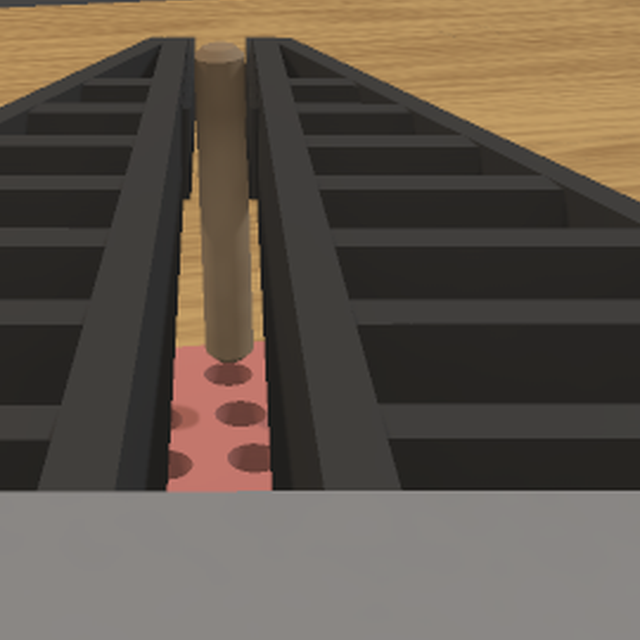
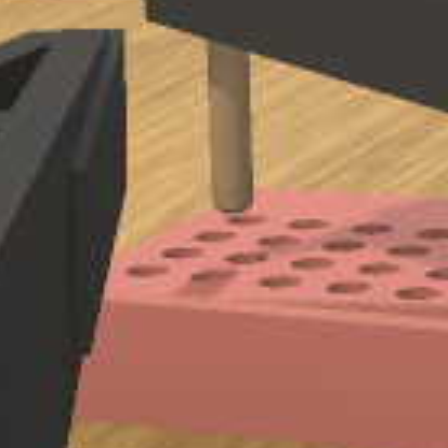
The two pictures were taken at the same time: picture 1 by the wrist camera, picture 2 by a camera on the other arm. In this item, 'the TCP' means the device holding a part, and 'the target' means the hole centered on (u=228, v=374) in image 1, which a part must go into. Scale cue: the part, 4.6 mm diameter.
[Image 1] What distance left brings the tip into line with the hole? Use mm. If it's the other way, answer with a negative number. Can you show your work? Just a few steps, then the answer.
Tip at (229, 355), hole at (228, 374)
Gap along the axis ≈ 5.7 mm
Pushed straight in, it lands at (229, 409)
Its miss has a component of 1.5 px right
Scale that way ≈ 10.03 px/mm
Offset = 1.5 / 10.03 = 0.1 mm
Final answer: +0.1

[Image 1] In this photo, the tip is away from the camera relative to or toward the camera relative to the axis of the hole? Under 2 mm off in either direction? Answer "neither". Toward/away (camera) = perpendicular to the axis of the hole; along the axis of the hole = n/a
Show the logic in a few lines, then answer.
Image 1: tip at (229, 355), hole at (228, 374)
Image 2: tip at (233, 210), hole at (182, 253)
Let g be the gap along the axis, d the offset away from image 1's camera, and s the offset to the right in image 1
s ≈ 0.1 mm
In image 1 it looks 1.7 mm out along the axis: 0.89 g + 0.46 d = 1.7
In image 2 it looks 5.9 mm across the axis (right is positive): -0.8 d + 0.6 s = 5.9
Solving: g = 5.7 mm, d = -7.3 mm
Final answer: toward

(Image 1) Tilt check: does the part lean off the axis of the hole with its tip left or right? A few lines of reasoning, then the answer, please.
Tip at (229, 355)
30 mm back along its center line: (219, 58)
If it were straight, that would be at (230, 54)
The difference has a component of 11.8 px left
At about 11.0 px/mm, that's 11.8 / 11.0 = 1.1 mm
Its top leans asin(1.1 / 30) = 2° that way, so its tip points right
Final answer: right
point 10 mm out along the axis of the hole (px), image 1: (228, 283)
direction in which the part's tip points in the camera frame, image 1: [0.03, 0.96, 0.27]
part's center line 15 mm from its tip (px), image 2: (228, 80)
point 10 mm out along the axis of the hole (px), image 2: (178, 167)
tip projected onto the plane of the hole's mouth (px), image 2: (235, 259)
